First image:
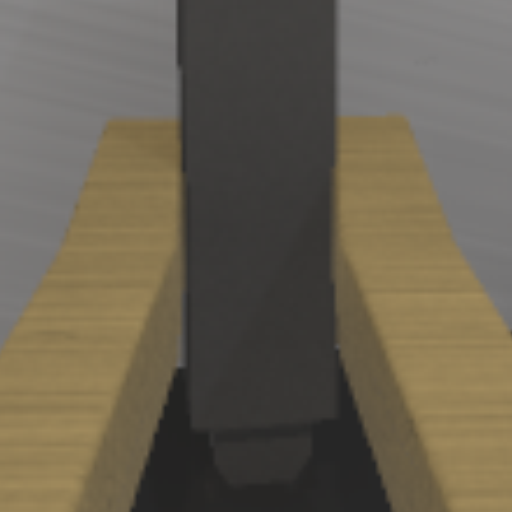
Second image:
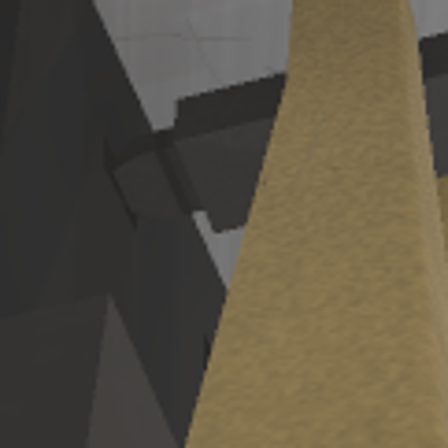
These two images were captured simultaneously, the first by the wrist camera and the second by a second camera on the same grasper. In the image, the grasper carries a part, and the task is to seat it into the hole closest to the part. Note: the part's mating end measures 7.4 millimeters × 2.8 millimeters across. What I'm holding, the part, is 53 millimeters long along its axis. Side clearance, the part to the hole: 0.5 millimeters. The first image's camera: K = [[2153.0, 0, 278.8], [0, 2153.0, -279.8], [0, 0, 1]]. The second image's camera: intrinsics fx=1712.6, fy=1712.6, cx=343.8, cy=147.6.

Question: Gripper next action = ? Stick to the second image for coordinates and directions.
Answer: Turn the part 2° counterclockwise, as seen from its rear end. Then push it straight in.
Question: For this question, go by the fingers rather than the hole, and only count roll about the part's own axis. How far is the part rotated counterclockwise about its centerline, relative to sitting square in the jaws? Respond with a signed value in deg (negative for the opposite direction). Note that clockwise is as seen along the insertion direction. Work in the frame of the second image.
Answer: 7
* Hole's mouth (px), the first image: [260, 478]
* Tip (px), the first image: [260, 476]
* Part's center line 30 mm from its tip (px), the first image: [257, 118]
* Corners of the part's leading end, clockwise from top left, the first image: [227, 471], [290, 465], [293, 480], [230, 486]
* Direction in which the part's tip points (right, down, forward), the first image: [0.01, 0.95, 0.30]
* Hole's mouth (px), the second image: [121, 185]
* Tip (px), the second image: [123, 185]
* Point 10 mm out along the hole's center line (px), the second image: [232, 157]
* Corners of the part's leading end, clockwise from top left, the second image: [113, 157], [132, 198], [132, 211], [112, 171]
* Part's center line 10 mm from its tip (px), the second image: [234, 157]
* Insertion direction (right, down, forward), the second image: [-0.96, 0.24, 0.13]
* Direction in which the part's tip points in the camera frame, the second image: [-0.96, 0.24, 0.13]
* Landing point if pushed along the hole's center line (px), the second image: [121, 185]
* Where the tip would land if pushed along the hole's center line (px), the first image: [260, 477]
